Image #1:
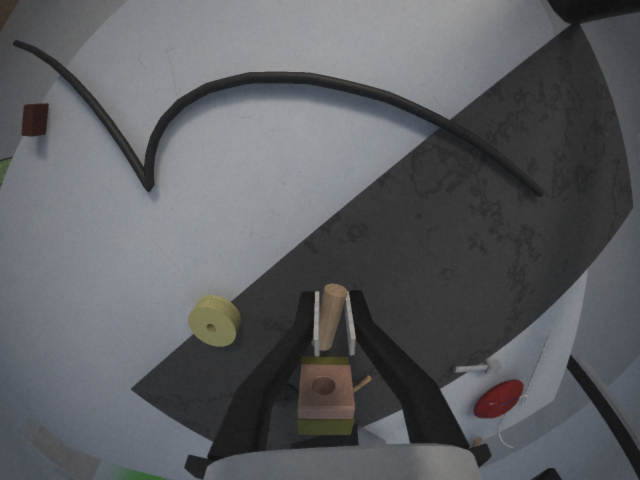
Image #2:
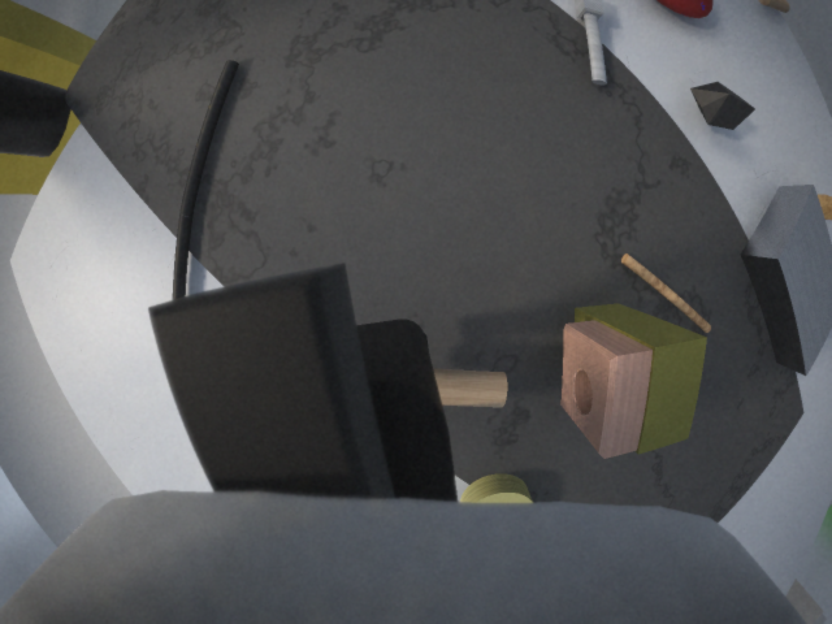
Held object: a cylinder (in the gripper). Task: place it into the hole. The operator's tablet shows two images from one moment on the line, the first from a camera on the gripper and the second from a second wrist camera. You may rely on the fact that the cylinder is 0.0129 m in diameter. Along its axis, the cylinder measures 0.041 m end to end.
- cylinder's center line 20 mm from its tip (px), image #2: (447, 387)
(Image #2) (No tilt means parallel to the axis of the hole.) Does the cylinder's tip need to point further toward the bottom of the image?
No
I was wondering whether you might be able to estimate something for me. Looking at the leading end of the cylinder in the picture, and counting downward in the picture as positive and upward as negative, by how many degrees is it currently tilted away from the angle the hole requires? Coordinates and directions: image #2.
+8°
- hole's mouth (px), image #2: (582, 392)
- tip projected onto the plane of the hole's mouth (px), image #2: (565, 381)
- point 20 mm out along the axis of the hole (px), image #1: (324, 365)
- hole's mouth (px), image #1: (323, 385)
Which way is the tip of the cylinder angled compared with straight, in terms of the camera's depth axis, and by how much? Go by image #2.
Away from the camera, 4°
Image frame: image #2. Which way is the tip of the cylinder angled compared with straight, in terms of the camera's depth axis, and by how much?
Away from the camera, 4°
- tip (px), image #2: (502, 389)
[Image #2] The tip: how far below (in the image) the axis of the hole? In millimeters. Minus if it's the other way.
-5
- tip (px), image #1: (321, 343)
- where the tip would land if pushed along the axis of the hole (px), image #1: (320, 368)
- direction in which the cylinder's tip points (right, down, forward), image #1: [-0.19, 0.91, 0.37]
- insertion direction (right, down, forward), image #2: [1.00, -0.09, -0.04]
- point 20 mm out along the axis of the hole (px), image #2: (526, 401)
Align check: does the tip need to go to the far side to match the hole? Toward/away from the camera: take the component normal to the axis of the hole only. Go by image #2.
no
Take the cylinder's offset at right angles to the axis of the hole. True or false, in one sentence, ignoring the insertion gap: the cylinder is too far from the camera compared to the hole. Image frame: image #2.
True, it is too far from the camera.
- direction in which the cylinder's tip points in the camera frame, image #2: [1.00, 0.07, 0.00]
